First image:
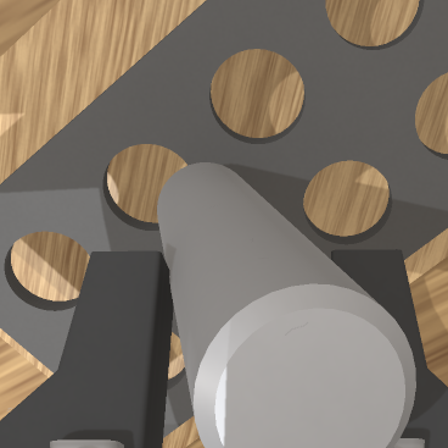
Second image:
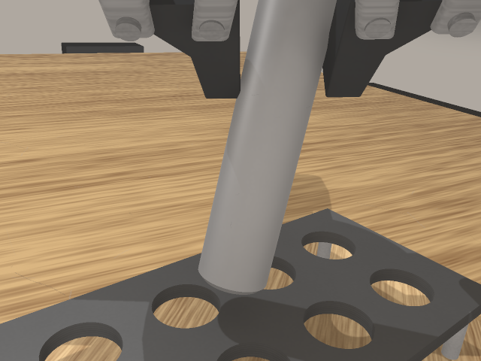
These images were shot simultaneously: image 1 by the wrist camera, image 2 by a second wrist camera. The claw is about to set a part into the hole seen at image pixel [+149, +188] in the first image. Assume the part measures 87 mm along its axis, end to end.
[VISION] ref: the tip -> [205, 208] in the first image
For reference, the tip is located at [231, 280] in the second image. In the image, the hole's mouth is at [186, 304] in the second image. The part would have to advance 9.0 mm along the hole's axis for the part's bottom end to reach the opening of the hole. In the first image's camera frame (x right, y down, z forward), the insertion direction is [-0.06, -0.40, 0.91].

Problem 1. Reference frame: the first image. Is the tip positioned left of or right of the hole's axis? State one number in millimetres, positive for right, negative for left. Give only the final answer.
11

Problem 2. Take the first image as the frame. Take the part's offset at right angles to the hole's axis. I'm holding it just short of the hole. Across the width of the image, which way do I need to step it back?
To the left.

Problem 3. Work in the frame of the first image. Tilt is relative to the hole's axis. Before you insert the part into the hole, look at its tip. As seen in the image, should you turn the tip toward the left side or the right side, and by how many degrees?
The right side, 6 degrees

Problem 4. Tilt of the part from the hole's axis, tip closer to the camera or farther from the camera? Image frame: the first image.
farther

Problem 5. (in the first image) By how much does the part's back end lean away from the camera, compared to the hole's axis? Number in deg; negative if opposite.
-14
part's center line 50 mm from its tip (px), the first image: [243, 277]
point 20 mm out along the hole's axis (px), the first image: [133, 227]
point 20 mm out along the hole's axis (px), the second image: [187, 238]
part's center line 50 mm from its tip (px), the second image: [278, 83]
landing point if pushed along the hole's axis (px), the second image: [229, 309]
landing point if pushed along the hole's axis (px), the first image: [208, 192]

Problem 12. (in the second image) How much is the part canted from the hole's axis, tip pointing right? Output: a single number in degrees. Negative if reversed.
-10

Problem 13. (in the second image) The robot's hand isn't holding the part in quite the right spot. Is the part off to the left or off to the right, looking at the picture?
It's off to the right.

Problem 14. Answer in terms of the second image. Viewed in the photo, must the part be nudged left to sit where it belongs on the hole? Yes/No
Yes
